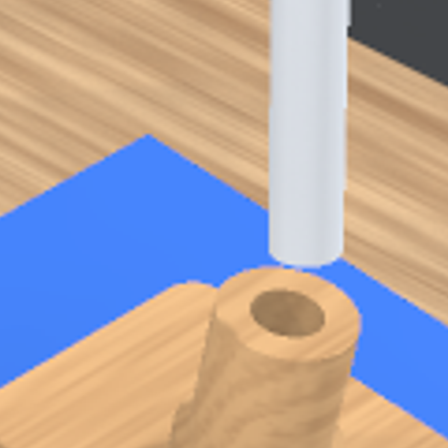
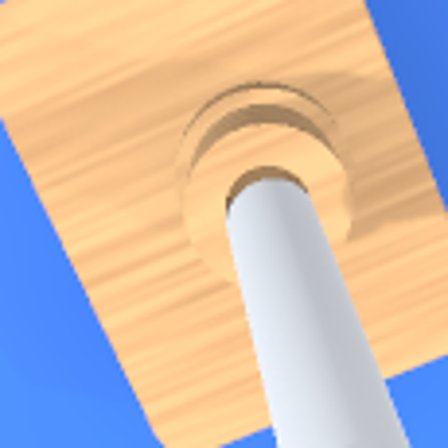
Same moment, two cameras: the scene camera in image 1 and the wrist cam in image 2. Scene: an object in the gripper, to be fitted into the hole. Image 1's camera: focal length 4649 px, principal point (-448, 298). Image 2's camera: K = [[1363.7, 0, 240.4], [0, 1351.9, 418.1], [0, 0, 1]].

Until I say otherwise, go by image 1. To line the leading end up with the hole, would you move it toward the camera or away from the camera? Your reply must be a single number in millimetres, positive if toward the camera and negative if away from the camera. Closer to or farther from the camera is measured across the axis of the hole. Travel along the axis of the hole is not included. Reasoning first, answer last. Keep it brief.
Leading end at (305, 248), hole at (287, 313)
Gap along the axis ≈ 11.9 mm
Pushed straight in, it lands at (289, 316)
Its miss has a component of 2.9 px toward the camera
Scale that way ≈ 4.51 px/mm
Offset = 2.9 / 4.51 = 0.6 mm
Final answer: -0.6
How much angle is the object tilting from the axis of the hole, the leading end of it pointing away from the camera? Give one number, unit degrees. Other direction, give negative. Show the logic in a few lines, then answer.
If it were straight, the object would be seen about 53° from end-on
It's seen about 59° from end-on
Its rear end leans 59 - 53 = 6° away from the camera, so its leading end points toward the camera
Final answer: -6
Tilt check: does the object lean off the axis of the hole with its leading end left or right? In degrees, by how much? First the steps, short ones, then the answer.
Leading end at (305, 248)
30 mm back along its center line: (308, 50)
If it were straight, that would be at (347, 68)
The difference has a component of 41.4 px left
At about 7.76 px/mm, that's 41.4 / 7.76 = 5.3 mm
Its rear end leans asin(5.3 / 30) = 10° that way, so its leading end points right
Final answer: 10° right
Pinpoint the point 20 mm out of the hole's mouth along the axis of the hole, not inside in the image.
(314, 197)
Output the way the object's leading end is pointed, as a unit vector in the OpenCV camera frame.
[0.07, 0.86, 0.51]
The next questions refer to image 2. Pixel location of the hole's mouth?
(268, 208)
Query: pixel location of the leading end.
(271, 221)
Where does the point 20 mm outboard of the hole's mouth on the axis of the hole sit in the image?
(273, 243)
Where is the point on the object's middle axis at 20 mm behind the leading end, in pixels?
(295, 297)
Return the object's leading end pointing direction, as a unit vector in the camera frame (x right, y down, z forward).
[-0.10, -0.49, 0.86]
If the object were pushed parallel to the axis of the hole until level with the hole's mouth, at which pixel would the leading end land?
(268, 202)
